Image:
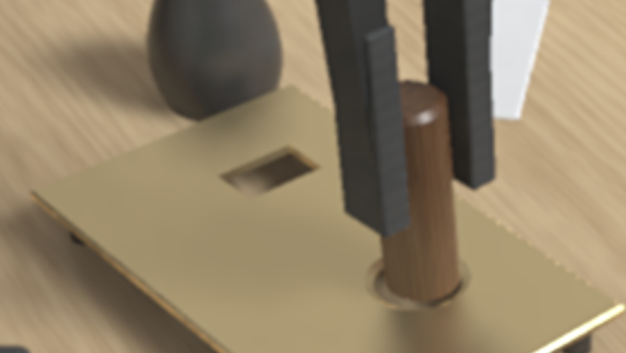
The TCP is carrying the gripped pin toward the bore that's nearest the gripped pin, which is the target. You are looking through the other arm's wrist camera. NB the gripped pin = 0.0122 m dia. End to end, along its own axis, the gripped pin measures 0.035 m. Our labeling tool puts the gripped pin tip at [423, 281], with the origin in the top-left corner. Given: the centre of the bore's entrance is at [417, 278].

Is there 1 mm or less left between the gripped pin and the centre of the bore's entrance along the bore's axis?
yes

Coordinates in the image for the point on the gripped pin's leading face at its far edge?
[422, 262]

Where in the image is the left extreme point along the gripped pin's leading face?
[391, 284]

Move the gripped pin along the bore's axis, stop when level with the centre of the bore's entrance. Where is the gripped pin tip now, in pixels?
[423, 283]

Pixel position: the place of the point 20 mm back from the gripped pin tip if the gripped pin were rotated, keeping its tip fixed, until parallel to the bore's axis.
[416, 180]

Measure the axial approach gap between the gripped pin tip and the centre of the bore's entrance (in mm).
0

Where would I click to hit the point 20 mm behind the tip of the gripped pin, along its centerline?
[413, 181]

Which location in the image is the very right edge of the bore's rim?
[462, 275]

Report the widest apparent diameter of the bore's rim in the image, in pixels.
90

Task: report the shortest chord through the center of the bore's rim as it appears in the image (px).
53

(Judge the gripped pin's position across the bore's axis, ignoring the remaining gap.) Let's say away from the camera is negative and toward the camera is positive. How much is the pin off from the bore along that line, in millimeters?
+2 mm

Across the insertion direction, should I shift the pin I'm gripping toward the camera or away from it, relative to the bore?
I should shift it away from the camera.
